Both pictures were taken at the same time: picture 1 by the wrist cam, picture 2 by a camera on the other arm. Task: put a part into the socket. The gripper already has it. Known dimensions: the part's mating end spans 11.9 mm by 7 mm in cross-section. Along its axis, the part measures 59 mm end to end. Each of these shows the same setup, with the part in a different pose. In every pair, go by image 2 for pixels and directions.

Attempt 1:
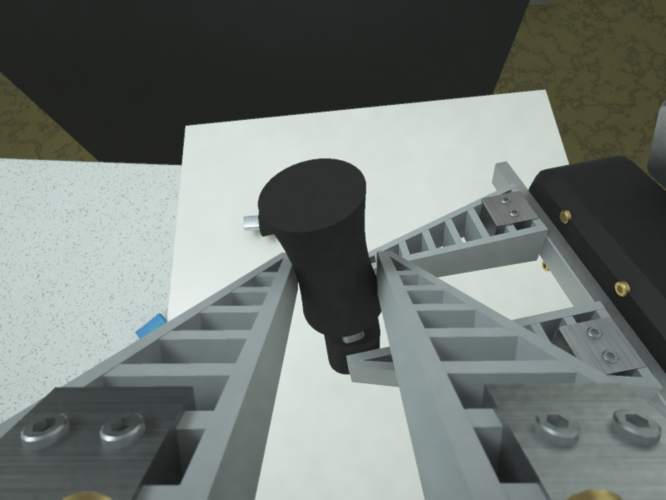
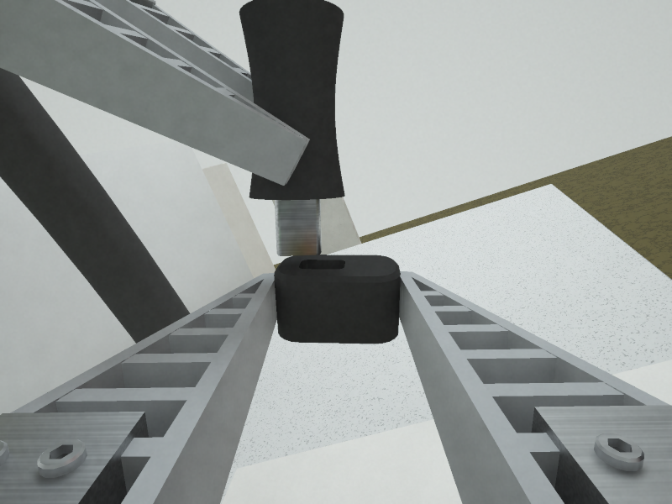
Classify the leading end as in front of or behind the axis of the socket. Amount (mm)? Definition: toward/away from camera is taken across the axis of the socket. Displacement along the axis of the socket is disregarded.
1.1 mm behind
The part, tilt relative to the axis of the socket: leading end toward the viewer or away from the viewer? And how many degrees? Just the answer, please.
6° toward
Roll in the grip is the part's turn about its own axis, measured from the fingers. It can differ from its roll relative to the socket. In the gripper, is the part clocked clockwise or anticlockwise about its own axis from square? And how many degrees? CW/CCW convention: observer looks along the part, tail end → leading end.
13° anticlockwise
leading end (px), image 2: (299, 253)
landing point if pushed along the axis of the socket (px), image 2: (299, 263)
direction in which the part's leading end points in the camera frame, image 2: [0.01, 0.98, 0.21]

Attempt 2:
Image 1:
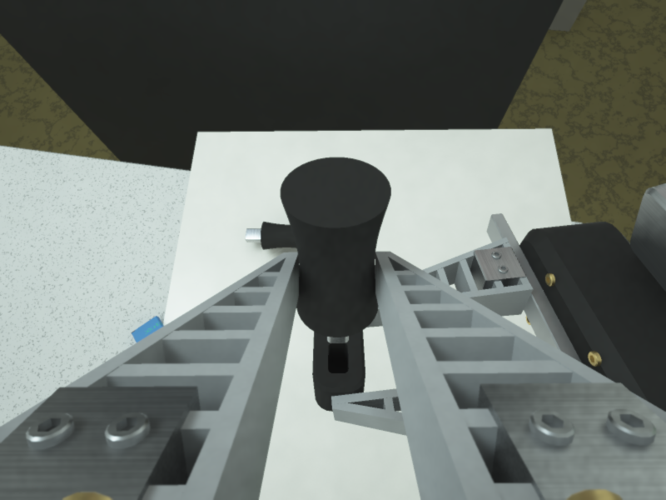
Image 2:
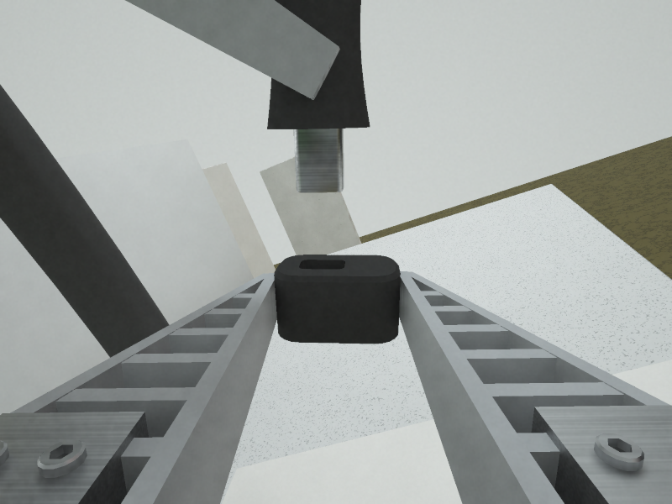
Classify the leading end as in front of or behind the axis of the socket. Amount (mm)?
0.0 mm
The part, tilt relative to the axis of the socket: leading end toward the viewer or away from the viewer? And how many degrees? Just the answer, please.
0°
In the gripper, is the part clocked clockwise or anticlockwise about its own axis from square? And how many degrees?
0°
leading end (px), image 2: (320, 190)
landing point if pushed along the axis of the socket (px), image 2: (322, 264)
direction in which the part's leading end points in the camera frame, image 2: [0.02, 0.95, 0.31]

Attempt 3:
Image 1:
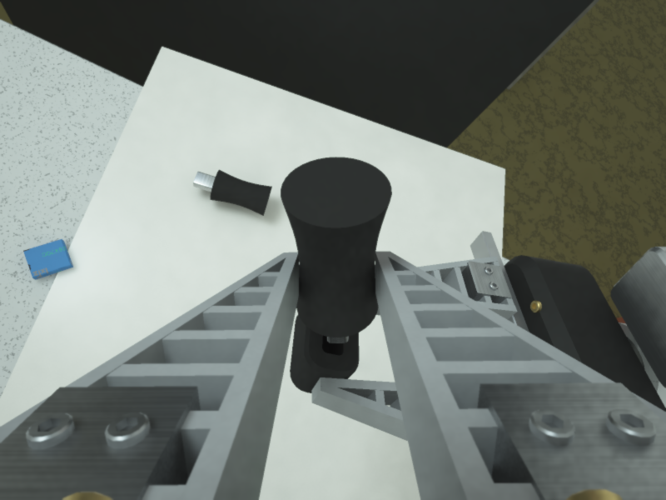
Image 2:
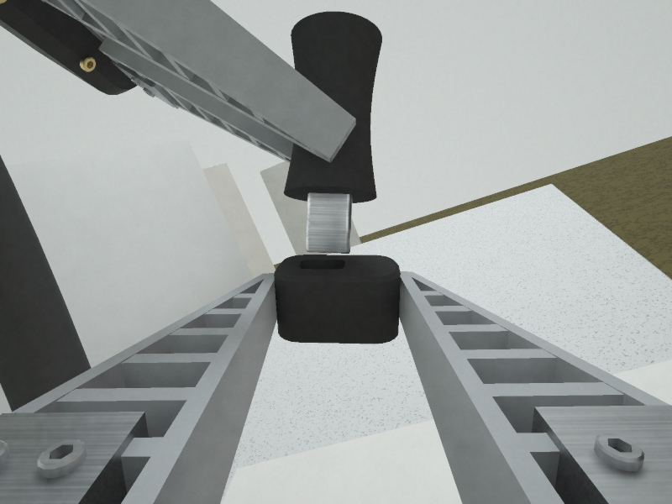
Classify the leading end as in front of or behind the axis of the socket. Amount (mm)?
0.4 mm in front
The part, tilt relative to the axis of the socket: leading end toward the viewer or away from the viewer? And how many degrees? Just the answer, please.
21° toward
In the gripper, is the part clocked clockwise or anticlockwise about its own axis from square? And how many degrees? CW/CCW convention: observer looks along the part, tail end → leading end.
0°
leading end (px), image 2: (328, 252)
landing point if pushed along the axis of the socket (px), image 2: (328, 264)
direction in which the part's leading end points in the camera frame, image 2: [-0.04, 1.00, -0.05]

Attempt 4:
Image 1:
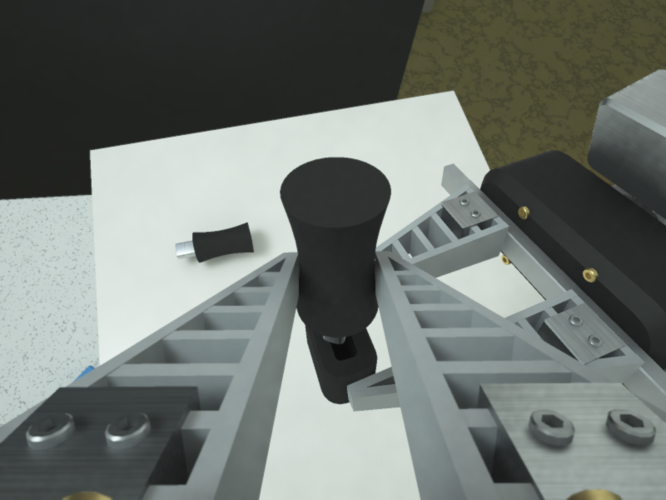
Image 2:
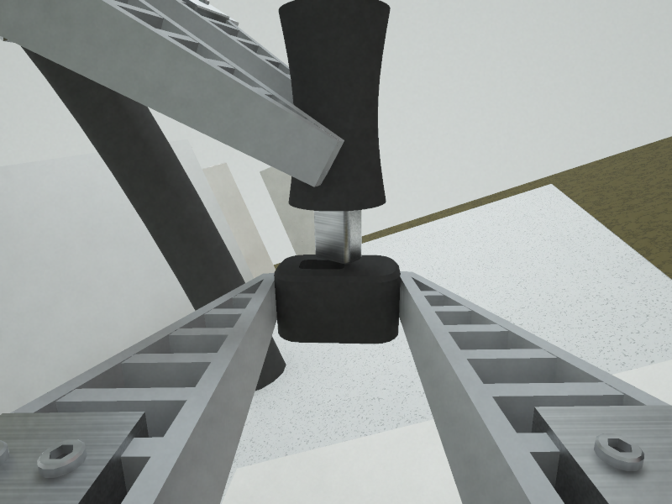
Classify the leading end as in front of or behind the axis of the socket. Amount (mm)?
0.3 mm in front
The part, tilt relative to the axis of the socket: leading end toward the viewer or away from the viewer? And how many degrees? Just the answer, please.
0°
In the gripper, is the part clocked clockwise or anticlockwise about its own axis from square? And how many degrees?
18° clockwise
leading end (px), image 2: (338, 257)
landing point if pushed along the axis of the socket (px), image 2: (338, 264)
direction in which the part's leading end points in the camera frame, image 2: [0.02, 0.95, 0.31]

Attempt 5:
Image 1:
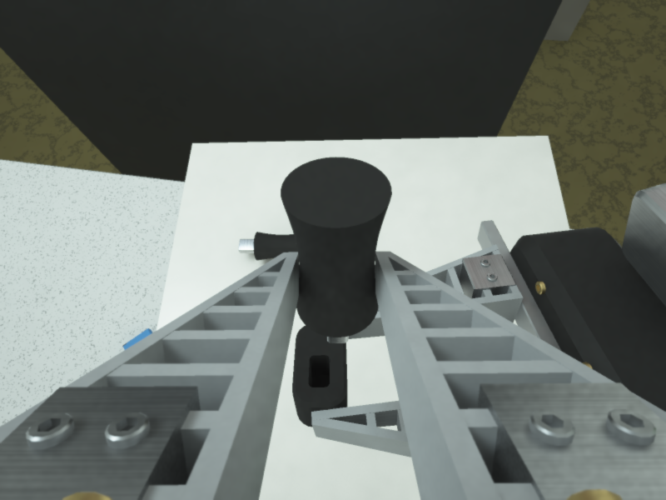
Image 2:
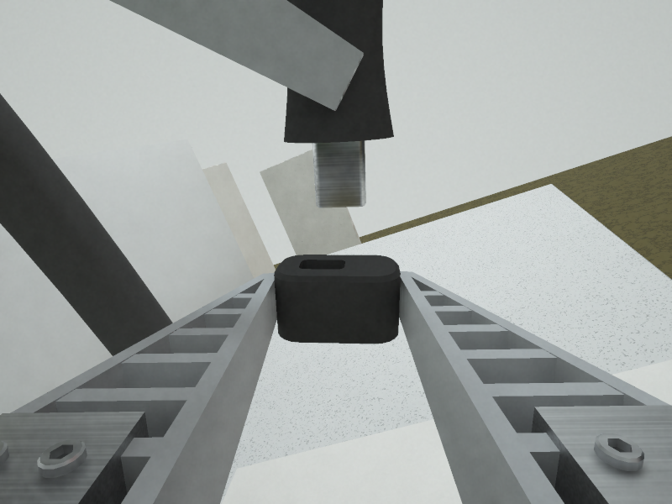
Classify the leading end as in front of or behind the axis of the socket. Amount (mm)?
7.4 mm in front
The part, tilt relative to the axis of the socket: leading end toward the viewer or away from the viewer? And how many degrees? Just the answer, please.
1° away
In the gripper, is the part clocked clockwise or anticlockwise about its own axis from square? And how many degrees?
0°
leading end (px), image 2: (341, 204)
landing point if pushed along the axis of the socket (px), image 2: (342, 273)
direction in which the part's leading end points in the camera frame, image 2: [0.05, 0.95, 0.32]
